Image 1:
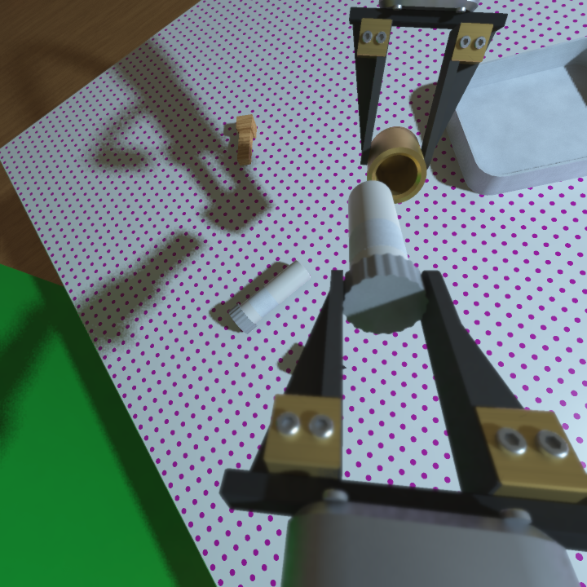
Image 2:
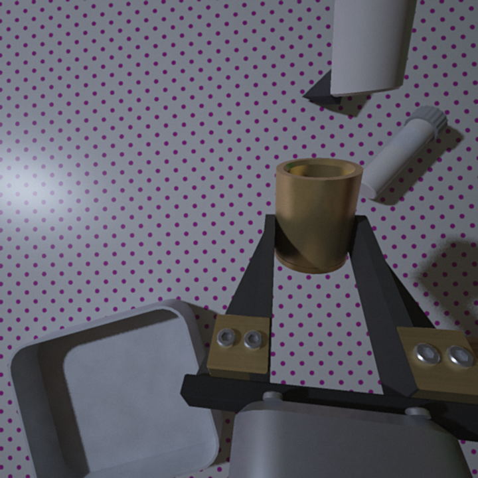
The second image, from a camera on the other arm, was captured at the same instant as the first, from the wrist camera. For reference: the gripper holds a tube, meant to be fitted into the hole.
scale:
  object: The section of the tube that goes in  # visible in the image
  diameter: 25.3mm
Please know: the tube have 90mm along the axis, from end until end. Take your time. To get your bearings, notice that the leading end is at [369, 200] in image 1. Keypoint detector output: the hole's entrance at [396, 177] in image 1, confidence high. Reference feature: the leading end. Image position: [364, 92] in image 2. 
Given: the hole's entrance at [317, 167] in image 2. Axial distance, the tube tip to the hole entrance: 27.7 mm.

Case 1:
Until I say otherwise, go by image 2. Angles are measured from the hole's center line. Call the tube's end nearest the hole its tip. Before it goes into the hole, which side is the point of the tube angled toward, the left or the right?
It's angled toward the right.
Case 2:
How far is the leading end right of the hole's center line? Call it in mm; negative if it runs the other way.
14.3
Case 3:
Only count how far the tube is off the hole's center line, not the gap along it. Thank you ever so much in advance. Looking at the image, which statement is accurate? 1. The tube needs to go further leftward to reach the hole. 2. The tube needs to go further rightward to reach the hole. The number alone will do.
1
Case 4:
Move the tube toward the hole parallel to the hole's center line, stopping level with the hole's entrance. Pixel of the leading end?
[352, 164]
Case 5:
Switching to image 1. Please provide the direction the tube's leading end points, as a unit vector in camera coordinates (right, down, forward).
[0.12, -0.67, 0.74]
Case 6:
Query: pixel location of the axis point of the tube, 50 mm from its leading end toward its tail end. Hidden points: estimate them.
[376, 248]
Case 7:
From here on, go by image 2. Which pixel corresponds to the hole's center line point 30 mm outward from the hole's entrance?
[325, 88]
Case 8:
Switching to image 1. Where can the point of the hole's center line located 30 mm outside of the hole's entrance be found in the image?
[398, 198]
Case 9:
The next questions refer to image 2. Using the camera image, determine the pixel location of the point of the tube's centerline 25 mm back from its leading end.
[373, 8]
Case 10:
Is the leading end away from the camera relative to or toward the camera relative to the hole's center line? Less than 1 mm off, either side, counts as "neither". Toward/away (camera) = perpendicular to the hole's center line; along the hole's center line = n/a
Away
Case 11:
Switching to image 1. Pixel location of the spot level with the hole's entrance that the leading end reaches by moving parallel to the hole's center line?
[370, 181]
